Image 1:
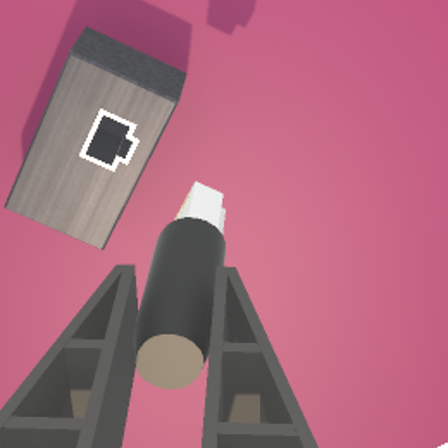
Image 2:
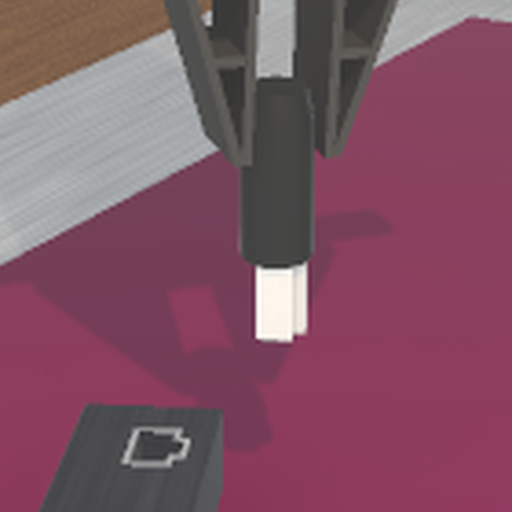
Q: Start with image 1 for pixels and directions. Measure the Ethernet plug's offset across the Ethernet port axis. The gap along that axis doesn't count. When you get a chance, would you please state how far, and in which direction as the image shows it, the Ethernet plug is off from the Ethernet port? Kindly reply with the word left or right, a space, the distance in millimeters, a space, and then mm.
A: right 24.2 mm

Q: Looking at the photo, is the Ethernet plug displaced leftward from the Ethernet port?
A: No
